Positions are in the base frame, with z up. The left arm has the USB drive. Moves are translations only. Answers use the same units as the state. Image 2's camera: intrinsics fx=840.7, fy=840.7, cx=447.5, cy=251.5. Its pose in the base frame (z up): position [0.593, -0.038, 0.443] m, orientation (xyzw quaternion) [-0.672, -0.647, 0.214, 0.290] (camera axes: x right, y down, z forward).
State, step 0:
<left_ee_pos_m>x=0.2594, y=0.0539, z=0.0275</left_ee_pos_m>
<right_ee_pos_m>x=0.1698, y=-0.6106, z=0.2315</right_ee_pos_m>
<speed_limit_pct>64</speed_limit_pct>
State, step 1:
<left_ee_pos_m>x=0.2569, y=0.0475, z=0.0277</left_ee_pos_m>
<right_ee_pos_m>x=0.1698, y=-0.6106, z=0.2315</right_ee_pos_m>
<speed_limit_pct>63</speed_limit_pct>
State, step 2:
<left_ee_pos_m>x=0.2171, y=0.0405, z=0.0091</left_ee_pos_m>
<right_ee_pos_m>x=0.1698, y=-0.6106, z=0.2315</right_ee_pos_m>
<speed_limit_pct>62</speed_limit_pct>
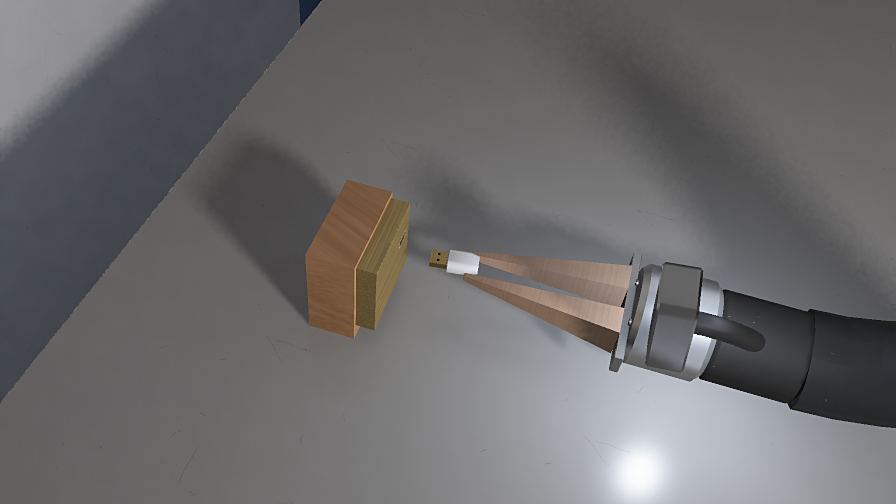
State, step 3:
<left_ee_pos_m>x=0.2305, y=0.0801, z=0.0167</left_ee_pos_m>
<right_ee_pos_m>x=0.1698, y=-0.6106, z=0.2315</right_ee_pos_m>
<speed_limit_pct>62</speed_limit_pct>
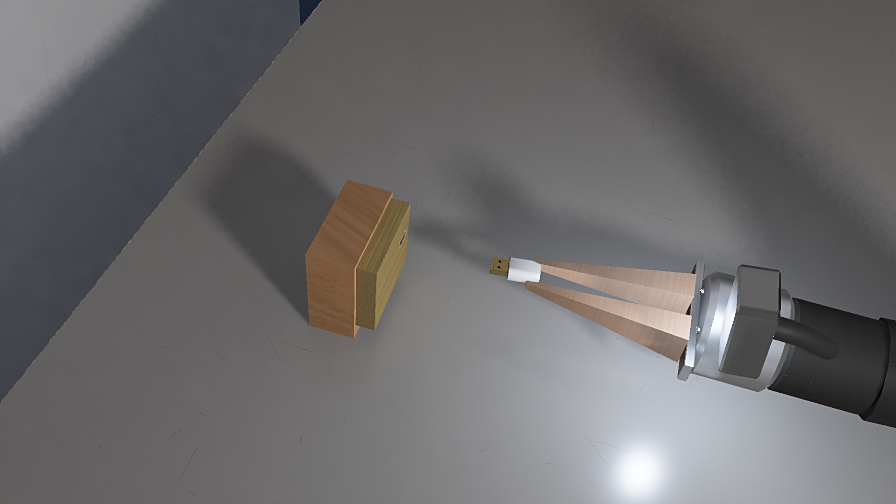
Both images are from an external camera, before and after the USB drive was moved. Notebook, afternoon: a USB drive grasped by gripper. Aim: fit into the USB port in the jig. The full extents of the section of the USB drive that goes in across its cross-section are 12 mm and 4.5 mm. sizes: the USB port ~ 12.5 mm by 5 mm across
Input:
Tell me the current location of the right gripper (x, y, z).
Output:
x=0.1698, y=-0.6106, z=0.2315

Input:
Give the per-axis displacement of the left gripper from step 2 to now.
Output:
x=0.0134, y=0.0396, z=0.0076
